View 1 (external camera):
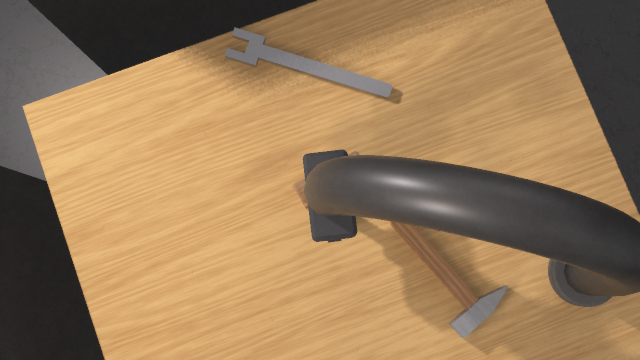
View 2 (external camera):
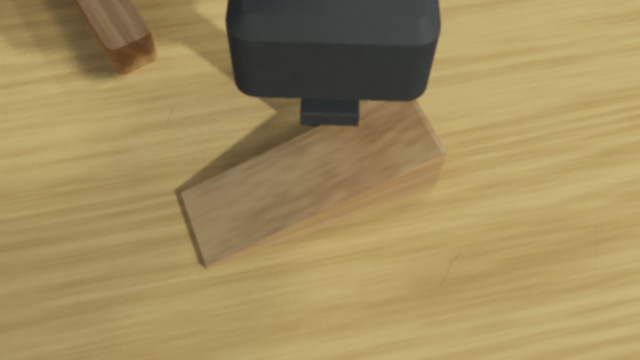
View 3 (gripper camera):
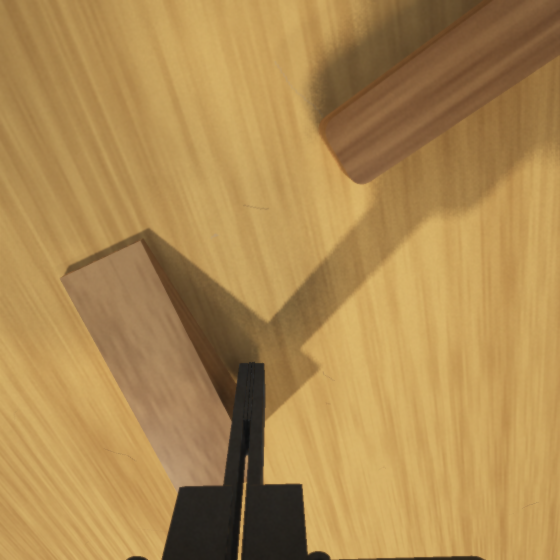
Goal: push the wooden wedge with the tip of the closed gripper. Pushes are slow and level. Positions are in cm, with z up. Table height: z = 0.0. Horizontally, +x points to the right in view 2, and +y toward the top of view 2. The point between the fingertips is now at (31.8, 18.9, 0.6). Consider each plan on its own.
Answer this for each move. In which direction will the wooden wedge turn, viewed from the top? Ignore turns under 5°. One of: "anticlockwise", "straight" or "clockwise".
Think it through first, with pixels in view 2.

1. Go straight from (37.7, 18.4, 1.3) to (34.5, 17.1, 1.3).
Center of mass: (339, 169)
Path: (471, 118) to (395, 144)
The line of the push goes through the center of mass.
That leaves almost no lever to turn it.
Answer: straight

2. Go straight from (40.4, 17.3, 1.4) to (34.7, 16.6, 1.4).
Center of mass: (339, 169)
Path: (542, 140) to (402, 154)
Looking along the push, its line passes 0.1 cm right of the center of mass.
That leaves almost no lever to turn it.
Answer: straight
